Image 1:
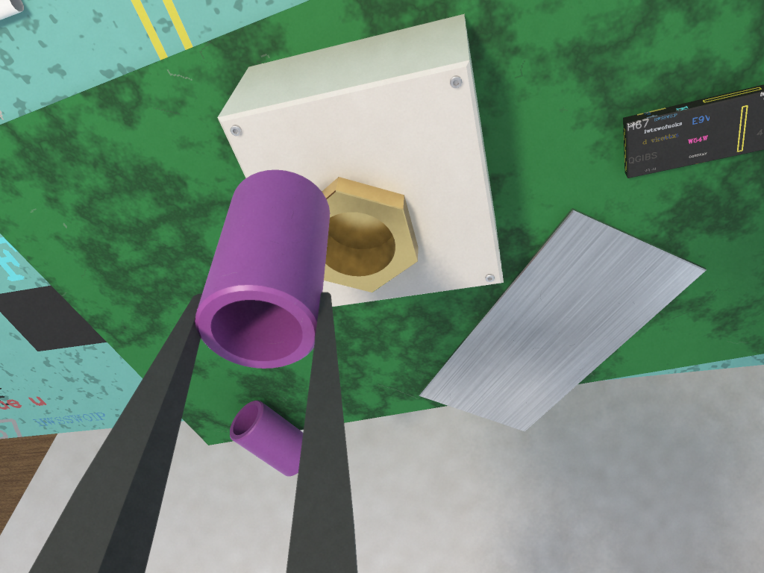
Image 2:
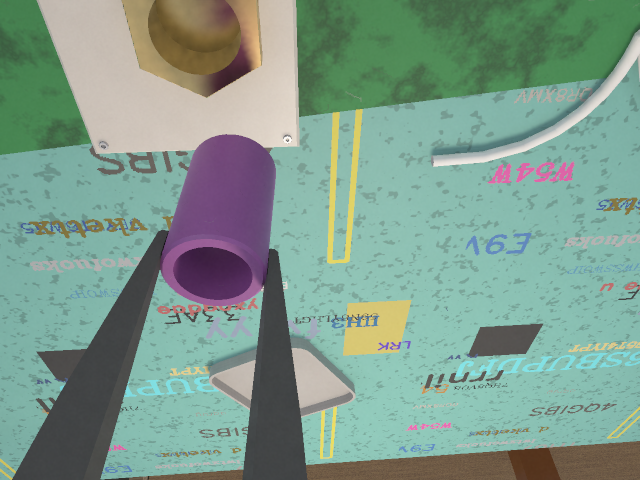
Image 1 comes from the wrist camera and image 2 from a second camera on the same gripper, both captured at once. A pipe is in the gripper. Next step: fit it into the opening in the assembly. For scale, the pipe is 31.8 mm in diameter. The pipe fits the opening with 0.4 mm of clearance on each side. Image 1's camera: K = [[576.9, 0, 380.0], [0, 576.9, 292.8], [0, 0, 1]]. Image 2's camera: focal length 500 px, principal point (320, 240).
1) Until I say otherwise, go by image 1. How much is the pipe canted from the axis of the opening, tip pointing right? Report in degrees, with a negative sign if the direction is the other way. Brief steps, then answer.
Tip at (281, 212)
50 mm back along its center line: (258, 324)
If it were straight, that would be at (243, 321)
The difference has a component of 15.6 px right
At about 3.88 px/mm, that's 15.6 / 3.88 = 4.0 mm
Its rear end leans asin(4.0 / 50) = 5° that way, so its tip points left
=> -5
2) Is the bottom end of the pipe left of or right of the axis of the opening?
Left
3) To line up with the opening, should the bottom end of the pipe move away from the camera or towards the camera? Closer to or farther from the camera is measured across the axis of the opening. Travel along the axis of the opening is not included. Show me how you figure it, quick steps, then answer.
Image 1: tip at (281, 212), opening at (355, 245)
Image 2: tip at (233, 170), opening at (195, 32)
Let g be the gap along the axis, d the offset away from image 1's camera, and s the offset to the right in image 1
s ≈ -28.6 mm
In image 1 it looks -6.7 mm out along the axis: 0.62 g + 0.78 d + 0.08 s = -6.7
In image 2 it looks 42.5 mm out along the axis: 0.42 g - 0.9 d - 0.13 s = 42.5
Solving: g = 29.7 mm, d = -29.2 mm
=> Away
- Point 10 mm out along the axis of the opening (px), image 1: (352, 261)
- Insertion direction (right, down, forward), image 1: [0.07, -0.67, 0.74]
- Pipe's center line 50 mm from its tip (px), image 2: (214, 268)
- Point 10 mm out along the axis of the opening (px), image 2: (192, 45)
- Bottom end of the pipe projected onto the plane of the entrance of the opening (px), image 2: (237, 126)
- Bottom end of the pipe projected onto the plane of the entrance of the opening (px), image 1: (297, 165)
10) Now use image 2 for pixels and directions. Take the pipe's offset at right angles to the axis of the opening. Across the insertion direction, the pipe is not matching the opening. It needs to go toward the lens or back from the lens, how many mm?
Toward the lens, 35.7 mm.
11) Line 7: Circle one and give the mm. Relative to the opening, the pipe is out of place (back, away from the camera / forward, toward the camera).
Back, away from the camera, 35.7 mm
